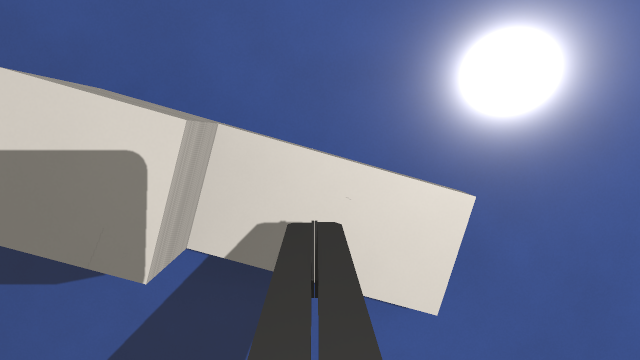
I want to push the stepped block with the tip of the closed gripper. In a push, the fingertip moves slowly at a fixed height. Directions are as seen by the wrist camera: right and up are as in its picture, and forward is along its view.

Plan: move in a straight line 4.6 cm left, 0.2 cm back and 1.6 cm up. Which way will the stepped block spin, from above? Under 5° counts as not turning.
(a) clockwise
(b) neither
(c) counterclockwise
b

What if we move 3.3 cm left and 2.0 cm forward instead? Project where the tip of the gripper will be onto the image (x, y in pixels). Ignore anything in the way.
(224, 223)
